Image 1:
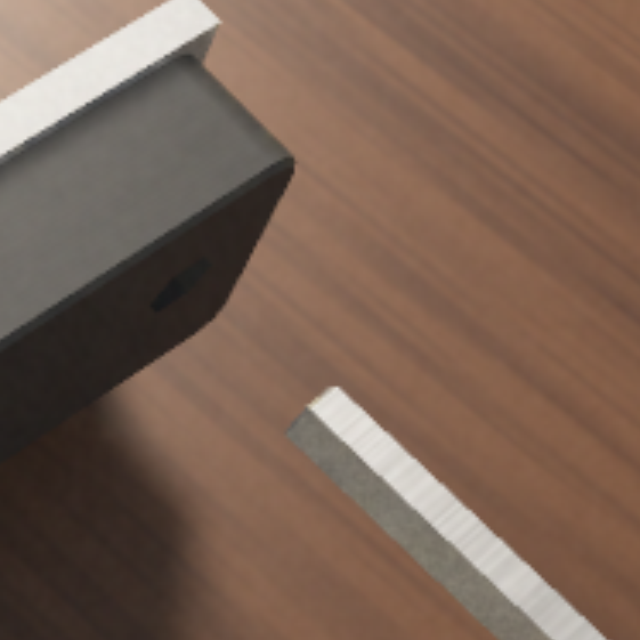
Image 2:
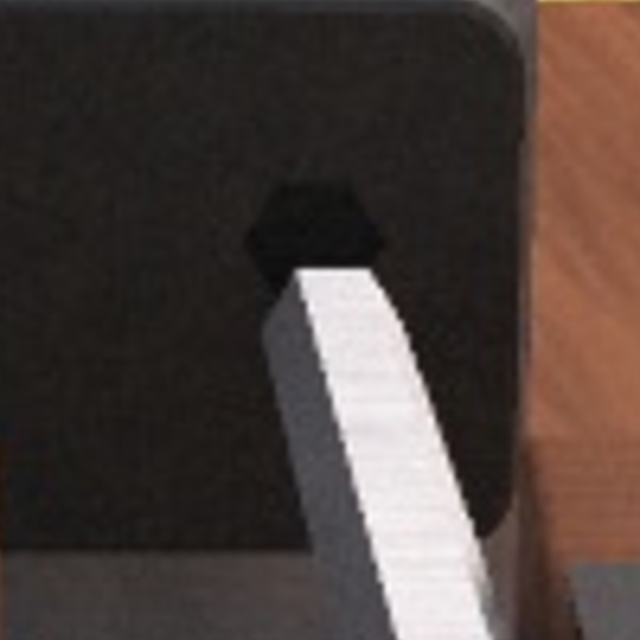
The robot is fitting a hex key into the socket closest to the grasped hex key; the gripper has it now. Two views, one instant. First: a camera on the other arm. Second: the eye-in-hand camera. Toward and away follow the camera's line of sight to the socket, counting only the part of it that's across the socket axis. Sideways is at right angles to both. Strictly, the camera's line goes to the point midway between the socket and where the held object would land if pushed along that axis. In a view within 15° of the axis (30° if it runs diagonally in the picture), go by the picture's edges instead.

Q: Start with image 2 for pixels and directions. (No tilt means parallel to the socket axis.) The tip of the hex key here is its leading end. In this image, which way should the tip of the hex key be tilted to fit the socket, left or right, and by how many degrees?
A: Right, 4 degrees
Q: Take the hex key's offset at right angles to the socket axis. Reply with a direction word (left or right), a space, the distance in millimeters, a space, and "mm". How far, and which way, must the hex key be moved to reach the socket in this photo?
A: left 0.7 mm
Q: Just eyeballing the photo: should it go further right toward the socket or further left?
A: It should go further left.
